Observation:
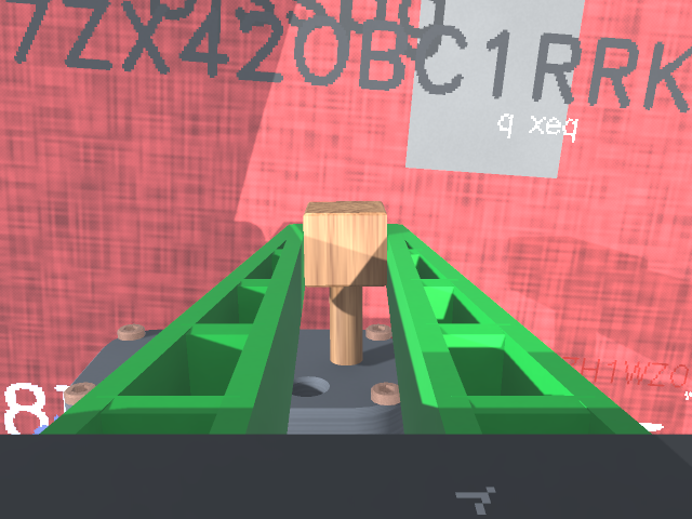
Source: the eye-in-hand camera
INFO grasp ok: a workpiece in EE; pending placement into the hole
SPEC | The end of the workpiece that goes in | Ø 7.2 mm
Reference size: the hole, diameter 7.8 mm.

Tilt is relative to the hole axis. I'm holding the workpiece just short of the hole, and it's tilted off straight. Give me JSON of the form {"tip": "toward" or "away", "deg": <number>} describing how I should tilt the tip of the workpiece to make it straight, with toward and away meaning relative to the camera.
{"tip": "away", "deg": 2}
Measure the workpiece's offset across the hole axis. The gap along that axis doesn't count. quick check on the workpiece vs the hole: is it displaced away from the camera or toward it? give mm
away from the camera, 10.0 mm
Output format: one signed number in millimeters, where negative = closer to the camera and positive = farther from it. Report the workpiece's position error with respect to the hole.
10.0
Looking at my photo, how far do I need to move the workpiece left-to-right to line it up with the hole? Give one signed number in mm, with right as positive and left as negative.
-8.5 mm
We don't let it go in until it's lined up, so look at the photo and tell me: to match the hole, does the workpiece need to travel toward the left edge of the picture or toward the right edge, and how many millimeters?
Toward the left edge, 8.5 mm
